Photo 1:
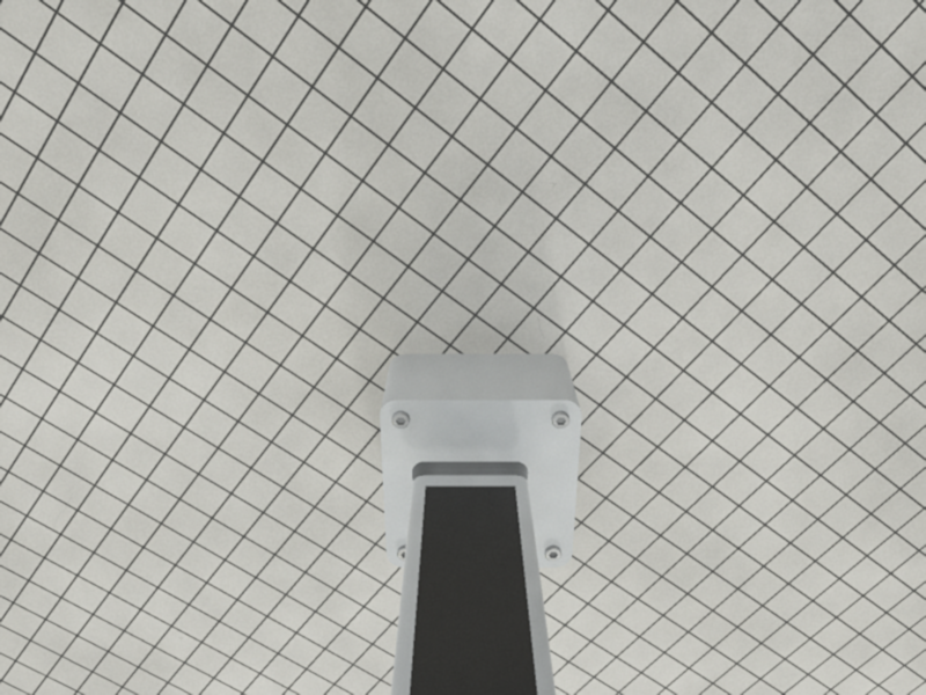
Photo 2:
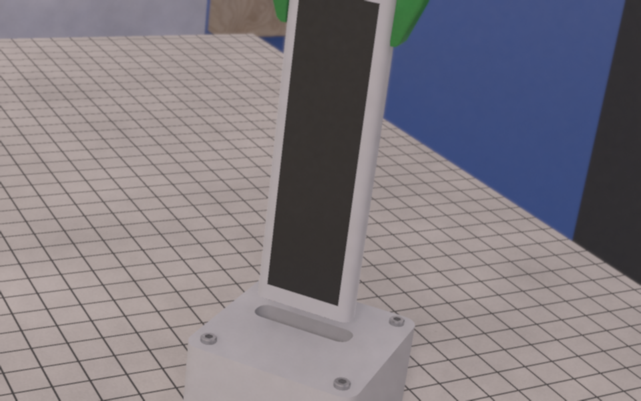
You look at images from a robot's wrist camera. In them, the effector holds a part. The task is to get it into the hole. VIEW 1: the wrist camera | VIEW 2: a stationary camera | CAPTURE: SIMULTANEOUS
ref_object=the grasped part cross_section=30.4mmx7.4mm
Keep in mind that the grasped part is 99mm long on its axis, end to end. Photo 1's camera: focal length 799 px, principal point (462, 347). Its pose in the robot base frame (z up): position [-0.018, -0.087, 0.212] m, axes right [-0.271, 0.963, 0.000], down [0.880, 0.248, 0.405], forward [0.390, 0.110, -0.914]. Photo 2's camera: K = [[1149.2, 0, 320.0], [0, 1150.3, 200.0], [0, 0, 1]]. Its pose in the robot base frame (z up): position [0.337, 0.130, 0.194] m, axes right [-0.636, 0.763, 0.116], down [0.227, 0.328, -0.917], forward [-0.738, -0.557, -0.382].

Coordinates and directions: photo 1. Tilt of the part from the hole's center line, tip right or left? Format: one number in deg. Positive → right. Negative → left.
0
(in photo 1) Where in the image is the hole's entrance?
(470, 474)
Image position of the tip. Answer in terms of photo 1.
(470, 487)
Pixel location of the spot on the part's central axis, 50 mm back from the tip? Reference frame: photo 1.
(472, 624)
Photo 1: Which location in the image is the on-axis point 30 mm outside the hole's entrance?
(471, 544)
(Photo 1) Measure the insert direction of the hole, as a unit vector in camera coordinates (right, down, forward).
[0.00, -0.40, 0.91]
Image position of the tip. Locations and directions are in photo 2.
(305, 305)
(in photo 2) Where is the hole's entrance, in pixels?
(303, 323)
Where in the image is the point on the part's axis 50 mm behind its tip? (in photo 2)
(325, 147)
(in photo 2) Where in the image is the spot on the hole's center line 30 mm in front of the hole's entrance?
(314, 232)
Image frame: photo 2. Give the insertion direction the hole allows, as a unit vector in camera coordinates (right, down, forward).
[-0.12, 0.92, 0.38]
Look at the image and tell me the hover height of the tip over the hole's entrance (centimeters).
0.6 cm
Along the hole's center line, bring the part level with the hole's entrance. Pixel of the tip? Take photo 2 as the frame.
(303, 323)
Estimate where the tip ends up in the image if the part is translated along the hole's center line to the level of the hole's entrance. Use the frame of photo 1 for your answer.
(470, 474)
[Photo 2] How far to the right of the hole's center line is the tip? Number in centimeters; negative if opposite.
0.0
